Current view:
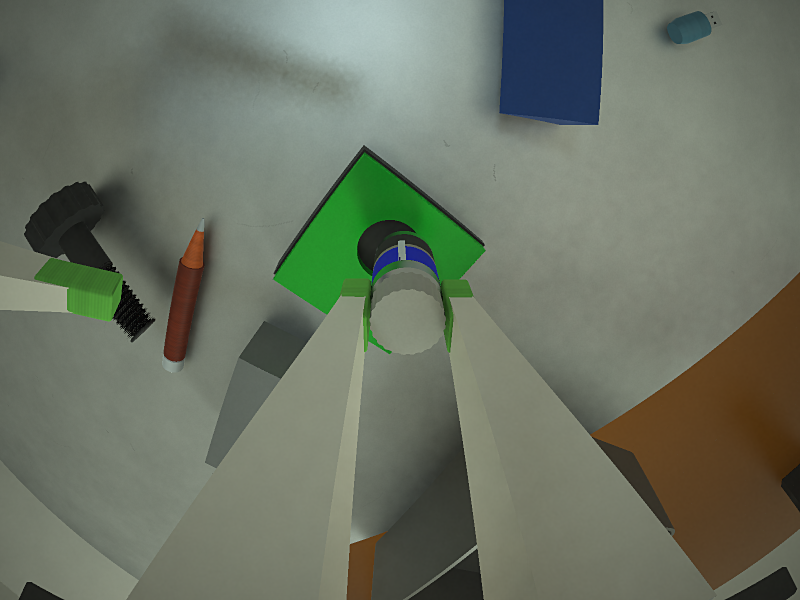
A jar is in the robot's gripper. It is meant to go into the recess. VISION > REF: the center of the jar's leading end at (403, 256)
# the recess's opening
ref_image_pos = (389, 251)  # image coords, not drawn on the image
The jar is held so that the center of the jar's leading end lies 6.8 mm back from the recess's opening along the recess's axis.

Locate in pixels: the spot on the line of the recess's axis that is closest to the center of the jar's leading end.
(389, 256)
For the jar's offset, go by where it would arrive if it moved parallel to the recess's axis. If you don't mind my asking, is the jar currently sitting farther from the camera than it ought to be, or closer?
farther
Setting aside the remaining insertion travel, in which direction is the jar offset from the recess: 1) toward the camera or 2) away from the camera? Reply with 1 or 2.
2
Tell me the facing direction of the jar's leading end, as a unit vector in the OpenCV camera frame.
[-0.01, -0.47, 0.89]
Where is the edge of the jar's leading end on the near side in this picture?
(400, 234)
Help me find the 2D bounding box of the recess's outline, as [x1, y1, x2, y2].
[356, 219, 421, 280]
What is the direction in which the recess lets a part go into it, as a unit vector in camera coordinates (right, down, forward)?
[-0.05, -0.46, 0.89]
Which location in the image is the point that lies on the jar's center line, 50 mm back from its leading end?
(407, 317)
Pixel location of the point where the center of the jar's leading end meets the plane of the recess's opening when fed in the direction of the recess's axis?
(402, 251)
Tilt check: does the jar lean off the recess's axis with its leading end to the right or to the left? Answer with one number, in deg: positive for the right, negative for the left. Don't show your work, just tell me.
2.4
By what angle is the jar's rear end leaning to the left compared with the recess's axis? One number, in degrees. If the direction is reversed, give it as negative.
2.4
